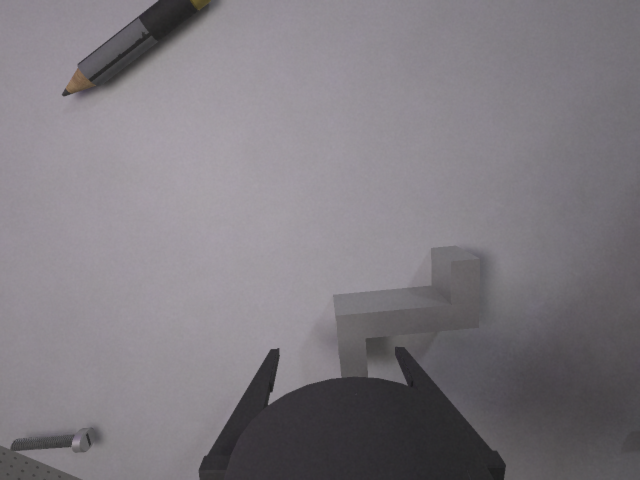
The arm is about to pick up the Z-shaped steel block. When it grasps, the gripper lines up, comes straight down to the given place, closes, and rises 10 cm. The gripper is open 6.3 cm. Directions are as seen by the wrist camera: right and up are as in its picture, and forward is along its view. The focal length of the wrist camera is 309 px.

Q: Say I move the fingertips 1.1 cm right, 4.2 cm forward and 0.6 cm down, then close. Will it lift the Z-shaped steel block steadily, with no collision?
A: Yes.
